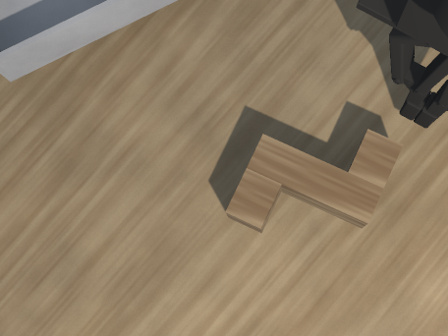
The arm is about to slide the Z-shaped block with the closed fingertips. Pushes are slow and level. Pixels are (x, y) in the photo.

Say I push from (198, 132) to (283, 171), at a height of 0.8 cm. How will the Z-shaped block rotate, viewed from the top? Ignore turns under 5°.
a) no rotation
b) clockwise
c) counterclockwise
a
